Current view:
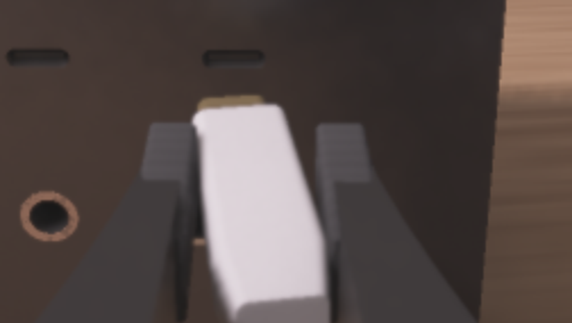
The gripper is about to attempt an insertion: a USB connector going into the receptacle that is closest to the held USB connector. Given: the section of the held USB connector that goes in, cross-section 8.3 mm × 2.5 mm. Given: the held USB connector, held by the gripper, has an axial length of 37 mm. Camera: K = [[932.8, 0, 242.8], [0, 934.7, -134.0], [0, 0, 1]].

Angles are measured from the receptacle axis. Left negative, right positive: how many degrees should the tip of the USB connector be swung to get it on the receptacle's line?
8°
